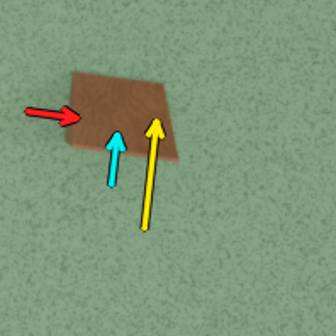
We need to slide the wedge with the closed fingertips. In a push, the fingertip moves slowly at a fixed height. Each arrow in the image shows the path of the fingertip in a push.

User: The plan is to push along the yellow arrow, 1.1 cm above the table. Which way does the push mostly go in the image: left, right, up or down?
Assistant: up

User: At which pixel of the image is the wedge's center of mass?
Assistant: (117, 123)

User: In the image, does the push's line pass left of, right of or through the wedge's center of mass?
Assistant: Right of it

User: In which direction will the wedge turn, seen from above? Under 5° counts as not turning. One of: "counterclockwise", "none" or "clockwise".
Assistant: counterclockwise
